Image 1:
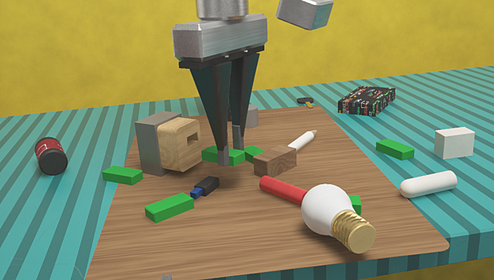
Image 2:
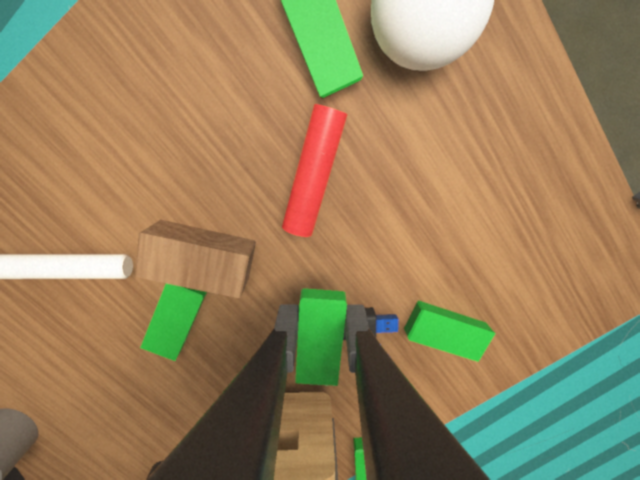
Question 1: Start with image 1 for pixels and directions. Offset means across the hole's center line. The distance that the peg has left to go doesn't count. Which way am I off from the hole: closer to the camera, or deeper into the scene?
Closer to the camera.
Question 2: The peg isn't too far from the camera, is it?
No, it isn't.
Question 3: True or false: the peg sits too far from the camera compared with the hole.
False
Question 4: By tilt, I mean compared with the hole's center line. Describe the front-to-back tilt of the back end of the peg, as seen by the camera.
Leaning toward the camera
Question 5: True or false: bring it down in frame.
False
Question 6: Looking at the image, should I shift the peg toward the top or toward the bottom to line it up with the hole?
Shift it toward the top of the image.
